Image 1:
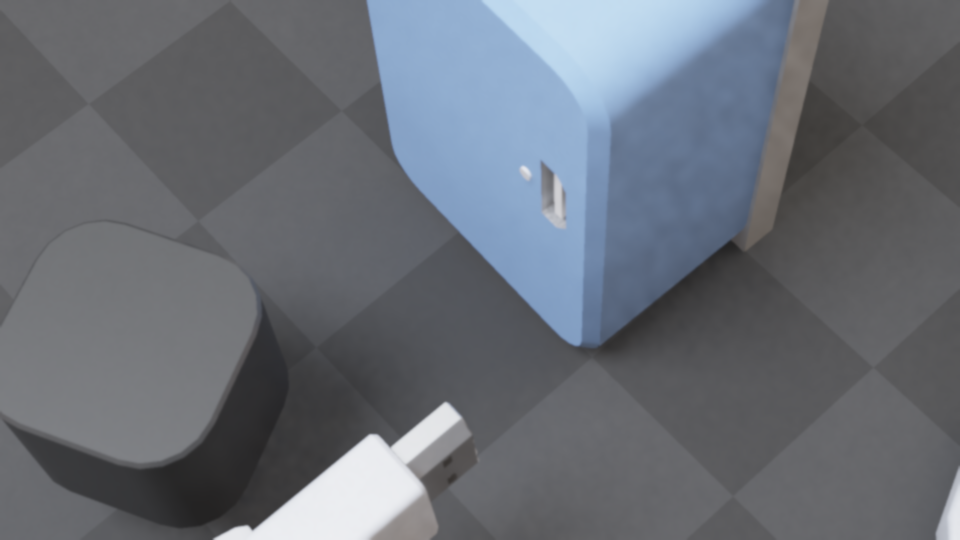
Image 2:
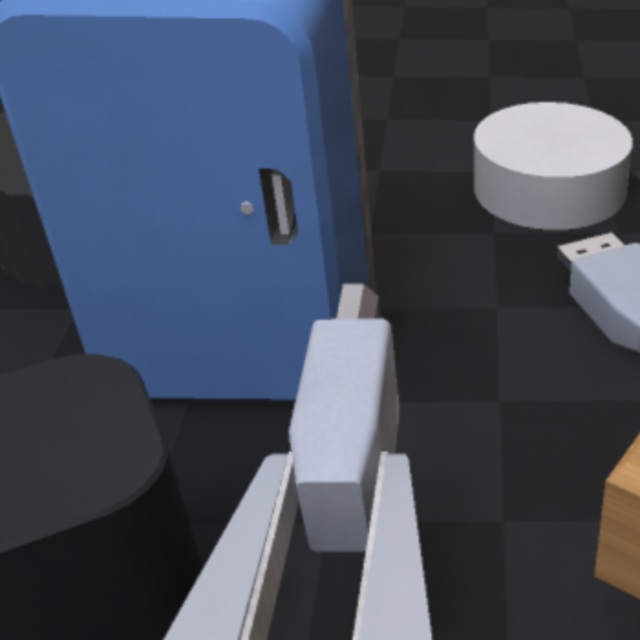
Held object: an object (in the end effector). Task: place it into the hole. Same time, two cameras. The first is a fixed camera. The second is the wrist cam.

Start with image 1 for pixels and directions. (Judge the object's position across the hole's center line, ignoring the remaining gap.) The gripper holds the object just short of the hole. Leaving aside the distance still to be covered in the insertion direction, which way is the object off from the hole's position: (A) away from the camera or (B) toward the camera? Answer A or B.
B
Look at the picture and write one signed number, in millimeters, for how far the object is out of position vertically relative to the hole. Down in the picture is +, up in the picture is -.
+16.3 mm
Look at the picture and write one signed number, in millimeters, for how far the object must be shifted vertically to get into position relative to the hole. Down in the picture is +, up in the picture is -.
-16.3 mm
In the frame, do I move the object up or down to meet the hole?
up
